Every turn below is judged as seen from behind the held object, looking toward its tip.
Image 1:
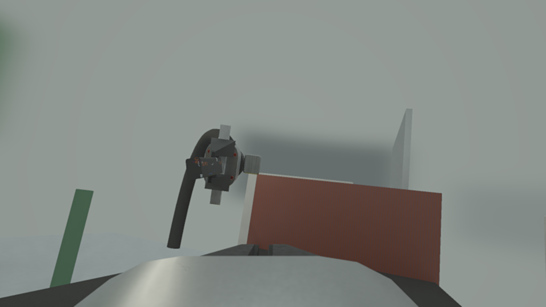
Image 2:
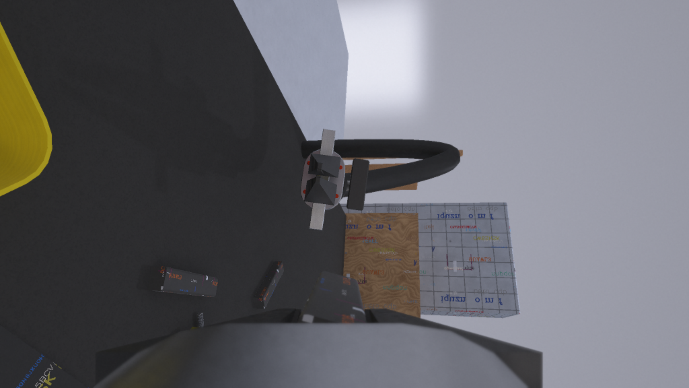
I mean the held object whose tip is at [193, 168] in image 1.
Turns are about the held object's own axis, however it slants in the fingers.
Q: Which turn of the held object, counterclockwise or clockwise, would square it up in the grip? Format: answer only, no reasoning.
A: Counterclockwise
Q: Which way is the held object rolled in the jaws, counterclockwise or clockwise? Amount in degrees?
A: 15 degrees clockwise
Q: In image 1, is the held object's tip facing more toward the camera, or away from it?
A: Toward
